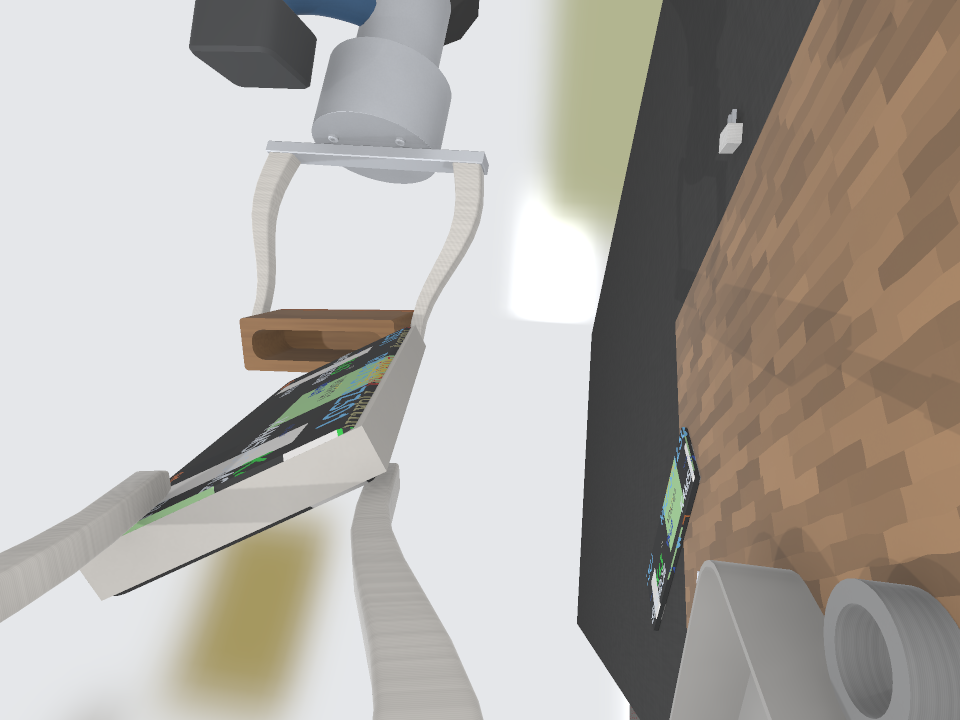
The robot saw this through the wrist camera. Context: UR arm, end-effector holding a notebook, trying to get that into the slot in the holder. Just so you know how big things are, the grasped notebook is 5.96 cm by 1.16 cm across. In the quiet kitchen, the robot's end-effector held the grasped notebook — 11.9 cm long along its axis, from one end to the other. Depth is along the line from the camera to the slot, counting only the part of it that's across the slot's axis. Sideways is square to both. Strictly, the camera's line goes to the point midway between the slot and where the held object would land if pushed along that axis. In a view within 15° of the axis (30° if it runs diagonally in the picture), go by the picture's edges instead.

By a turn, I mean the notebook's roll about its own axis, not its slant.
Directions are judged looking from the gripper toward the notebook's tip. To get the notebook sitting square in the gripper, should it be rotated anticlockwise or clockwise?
Clockwise
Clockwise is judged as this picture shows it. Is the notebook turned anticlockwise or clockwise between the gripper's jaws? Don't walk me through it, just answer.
Anticlockwise
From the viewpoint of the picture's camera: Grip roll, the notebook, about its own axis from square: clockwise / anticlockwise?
Anticlockwise
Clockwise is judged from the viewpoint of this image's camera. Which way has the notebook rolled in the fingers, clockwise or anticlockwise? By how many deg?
Anticlockwise, 24 degrees
